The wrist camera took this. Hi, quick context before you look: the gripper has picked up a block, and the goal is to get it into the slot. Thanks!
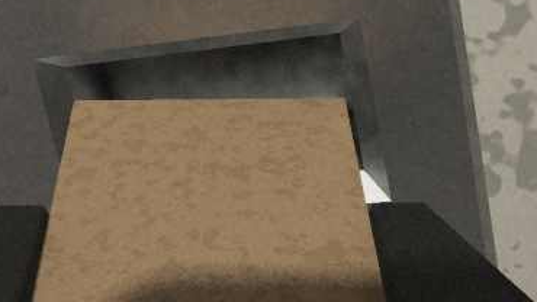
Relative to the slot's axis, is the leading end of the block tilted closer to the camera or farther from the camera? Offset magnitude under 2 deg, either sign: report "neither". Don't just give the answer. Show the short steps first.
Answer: If it were straight, the block would be seen about 32° from end-on
It's seen about 36° from end-on
Its back end leans 36 - 32 = 4° farther from the camera, so its leading end points closer to the camera
So: closer
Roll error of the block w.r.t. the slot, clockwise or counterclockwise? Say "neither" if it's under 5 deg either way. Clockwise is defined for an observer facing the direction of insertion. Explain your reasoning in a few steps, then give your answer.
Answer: Across its leading end, its midline runs from [86, 152] to [334, 149]
Matched to the slot, that would run from [89, 171] to [333, 130]
So it's rolled about 11° clockwise
So: clockwise
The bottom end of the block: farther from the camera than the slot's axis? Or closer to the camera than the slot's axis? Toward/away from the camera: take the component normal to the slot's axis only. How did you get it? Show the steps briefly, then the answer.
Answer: Leading end at [210, 151], slot at [210, 129]
Gap along the axis ≈ 1.7 mm
Pushed straight in, it lands at [212, 139]
Its miss has a component of 8.6 px farther from the camera
Scale that way ≈ 11.52 px/mm
Offset = 8.6 / 11.52 = 0.7 mm
So: farther
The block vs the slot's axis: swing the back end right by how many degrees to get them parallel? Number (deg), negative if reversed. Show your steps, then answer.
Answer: Leading end at [210, 151]
10 mm back along its center line: [209, 242]
If it were straight, that would be at [190, 230]
The difference has a component of 21.4 px right
At about 15.16 px/mm, that's 21.4 / 15.16 = 1.4 mm
Its back end leans asin(1.4 / 10) = 8° that way, so its leading end points left
So: -8
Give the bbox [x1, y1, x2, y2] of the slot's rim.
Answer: [59, 43, 364, 209]
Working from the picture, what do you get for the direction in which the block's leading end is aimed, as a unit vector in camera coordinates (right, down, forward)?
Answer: [0.01, -0.37, 0.93]
